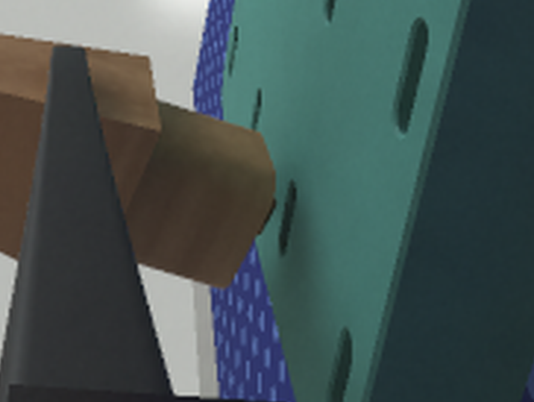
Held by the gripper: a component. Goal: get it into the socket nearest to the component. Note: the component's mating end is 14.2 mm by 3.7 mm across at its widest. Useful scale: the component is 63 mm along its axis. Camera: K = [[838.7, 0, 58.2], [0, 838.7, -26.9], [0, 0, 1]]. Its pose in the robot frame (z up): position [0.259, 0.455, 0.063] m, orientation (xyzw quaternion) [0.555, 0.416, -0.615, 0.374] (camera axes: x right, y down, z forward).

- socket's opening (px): [287, 219]
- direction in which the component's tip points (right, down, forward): [0.95, 0.31, 0.09]
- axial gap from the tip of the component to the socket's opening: 3.7 mm
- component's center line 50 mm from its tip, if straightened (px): [10, 189]
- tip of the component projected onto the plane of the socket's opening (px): [287, 219]
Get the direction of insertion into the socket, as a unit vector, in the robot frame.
[0.00, 0.00, -1.00]
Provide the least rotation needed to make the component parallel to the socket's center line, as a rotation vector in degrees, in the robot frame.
[12, 9, 0]
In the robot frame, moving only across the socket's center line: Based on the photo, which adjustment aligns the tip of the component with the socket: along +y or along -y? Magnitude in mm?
0.0 mm
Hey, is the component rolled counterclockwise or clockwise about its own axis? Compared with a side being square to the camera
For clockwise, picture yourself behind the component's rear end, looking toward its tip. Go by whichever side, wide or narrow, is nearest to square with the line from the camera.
clockwise
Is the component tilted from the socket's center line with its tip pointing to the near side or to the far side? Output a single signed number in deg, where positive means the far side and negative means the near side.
10
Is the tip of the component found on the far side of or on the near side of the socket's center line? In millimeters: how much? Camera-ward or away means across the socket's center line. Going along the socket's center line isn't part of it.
Unclear from this view: somewhere between 6.0 mm to the near side and 4.0 mm to the far side. I'd look again from closer, or from another side.
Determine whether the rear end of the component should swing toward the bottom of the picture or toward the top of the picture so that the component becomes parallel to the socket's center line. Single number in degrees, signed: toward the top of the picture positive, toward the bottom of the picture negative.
-10
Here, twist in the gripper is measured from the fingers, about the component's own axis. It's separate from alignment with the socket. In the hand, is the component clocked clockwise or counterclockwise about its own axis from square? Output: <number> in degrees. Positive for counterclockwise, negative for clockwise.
-3
